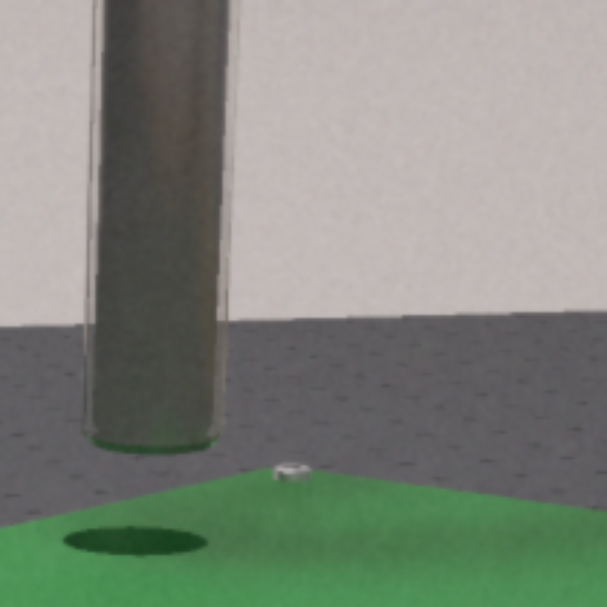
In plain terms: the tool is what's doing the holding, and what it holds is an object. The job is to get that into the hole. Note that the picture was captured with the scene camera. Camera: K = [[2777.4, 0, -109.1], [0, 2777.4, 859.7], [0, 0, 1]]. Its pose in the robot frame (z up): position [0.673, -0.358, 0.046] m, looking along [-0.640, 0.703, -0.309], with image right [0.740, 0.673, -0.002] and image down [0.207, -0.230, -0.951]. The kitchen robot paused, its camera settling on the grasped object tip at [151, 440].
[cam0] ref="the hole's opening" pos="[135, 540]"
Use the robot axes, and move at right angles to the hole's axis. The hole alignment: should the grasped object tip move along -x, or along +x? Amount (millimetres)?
-x, 3.0 mm
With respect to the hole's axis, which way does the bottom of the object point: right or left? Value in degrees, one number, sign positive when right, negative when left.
0
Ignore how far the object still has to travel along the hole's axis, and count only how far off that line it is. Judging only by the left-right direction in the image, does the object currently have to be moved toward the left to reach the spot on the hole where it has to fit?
Yes
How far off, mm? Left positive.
-1.3 mm
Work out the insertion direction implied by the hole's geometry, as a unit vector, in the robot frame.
[0.00, 0.00, -1.00]
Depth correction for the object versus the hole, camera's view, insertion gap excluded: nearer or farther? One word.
farther
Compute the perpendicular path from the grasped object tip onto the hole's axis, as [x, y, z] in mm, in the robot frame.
[-3.0, 1.7, 0.0]
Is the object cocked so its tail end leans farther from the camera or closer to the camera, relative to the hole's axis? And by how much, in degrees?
Closer, 3°
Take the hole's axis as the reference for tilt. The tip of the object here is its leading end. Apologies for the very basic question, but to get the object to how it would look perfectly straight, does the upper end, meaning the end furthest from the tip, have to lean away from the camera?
Yes
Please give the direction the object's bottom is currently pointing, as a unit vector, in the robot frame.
[-0.04, 0.04, -1.00]
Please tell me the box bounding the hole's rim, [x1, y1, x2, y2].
[62, 526, 208, 555]
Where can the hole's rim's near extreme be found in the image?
[134, 555]
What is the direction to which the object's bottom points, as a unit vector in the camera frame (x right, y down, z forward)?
[0.00, 0.93, 0.36]
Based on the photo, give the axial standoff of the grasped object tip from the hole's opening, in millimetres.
10.3 mm
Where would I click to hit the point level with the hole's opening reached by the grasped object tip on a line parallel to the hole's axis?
[148, 547]
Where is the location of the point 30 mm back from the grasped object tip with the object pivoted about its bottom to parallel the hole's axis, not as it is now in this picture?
[160, 112]
